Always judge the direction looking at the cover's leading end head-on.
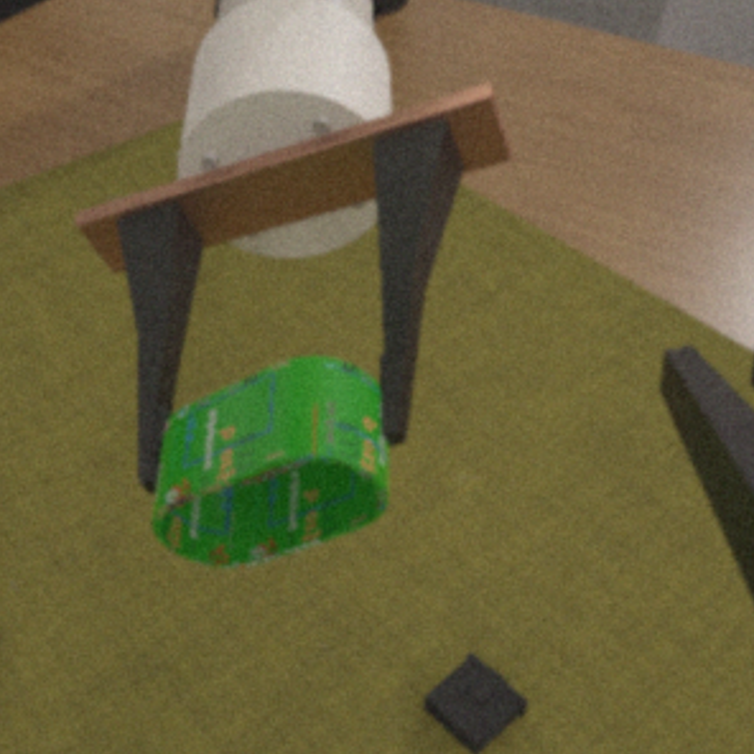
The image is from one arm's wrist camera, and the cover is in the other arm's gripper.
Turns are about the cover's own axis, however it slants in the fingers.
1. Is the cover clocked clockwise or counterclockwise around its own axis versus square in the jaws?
counterclockwise
